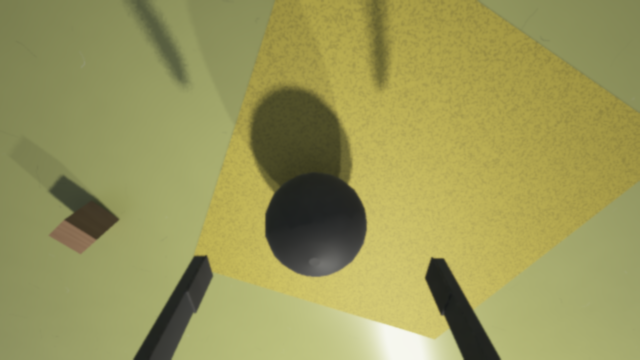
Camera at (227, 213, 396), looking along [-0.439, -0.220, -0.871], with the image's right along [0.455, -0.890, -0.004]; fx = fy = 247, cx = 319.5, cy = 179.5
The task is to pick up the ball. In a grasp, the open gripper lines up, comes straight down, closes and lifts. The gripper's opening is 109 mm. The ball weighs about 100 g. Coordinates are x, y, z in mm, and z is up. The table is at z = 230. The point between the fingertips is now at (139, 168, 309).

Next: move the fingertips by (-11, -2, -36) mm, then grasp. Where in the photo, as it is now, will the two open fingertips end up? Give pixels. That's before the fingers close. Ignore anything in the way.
(231, 232) and (398, 234)

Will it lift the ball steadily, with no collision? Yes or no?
Yes

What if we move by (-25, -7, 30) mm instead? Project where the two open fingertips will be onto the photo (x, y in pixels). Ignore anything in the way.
(186, 357) and (429, 359)

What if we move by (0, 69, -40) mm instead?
(119, 172) and (307, 174)

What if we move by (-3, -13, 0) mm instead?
(234, 276) and (444, 278)

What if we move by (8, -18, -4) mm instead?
(250, 261) and (461, 263)

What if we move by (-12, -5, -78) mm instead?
(251, 200) and (386, 201)

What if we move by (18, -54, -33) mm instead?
(321, 233) and (493, 235)

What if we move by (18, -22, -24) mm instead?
(272, 224) and (461, 226)

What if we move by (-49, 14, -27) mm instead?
(187, 272) and (349, 273)
